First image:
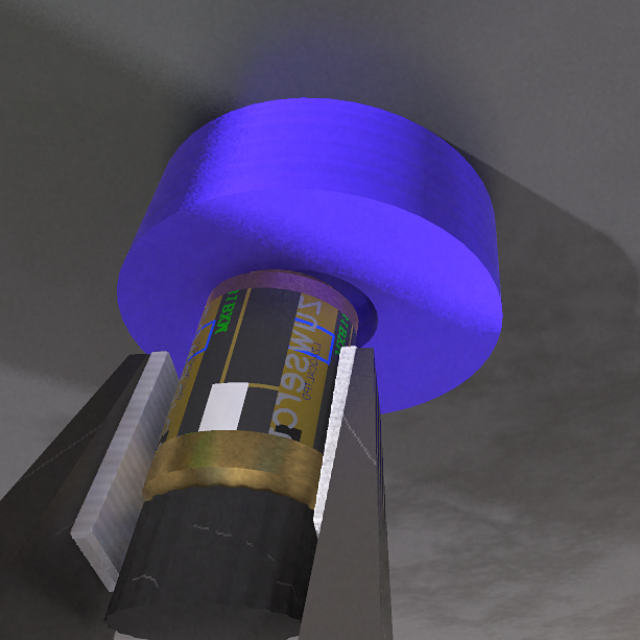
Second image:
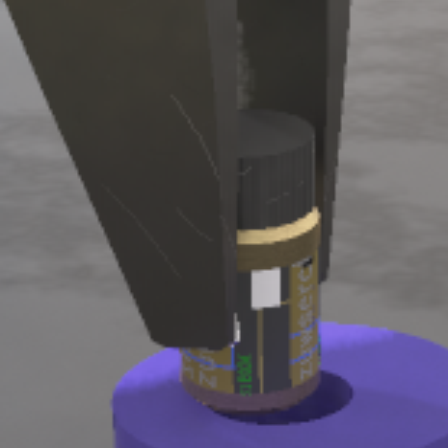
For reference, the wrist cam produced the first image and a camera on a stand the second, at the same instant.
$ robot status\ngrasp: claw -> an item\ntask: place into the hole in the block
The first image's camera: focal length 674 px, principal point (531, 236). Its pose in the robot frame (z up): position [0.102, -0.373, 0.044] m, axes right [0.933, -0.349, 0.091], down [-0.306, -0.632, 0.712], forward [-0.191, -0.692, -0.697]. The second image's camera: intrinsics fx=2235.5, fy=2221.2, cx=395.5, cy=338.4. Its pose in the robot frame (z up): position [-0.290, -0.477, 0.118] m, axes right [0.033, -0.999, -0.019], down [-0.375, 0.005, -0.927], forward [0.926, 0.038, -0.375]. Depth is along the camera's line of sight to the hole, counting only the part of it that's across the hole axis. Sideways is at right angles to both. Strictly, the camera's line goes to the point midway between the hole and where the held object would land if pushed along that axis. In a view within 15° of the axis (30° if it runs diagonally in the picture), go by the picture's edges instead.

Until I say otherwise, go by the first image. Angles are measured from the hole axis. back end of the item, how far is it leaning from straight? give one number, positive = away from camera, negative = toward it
+3.9°
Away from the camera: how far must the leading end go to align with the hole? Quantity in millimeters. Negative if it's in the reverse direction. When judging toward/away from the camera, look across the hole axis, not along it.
3.8
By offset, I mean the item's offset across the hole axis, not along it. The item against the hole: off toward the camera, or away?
toward the camera
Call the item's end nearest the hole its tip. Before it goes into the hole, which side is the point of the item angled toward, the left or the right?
It's angled toward the right.
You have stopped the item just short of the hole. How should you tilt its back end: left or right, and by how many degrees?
Right, 1.8°
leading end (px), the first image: (287, 305)
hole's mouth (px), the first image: (302, 318)
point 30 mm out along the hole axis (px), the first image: (270, 498)
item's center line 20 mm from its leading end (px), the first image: (258, 424)
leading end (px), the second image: (250, 389)
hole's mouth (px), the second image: (279, 394)
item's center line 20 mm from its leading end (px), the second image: (248, 277)
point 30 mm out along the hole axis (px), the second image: (272, 221)
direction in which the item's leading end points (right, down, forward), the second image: [-0.01, 0.90, 0.44]
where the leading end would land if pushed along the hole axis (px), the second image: (251, 393)
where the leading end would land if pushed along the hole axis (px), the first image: (288, 301)
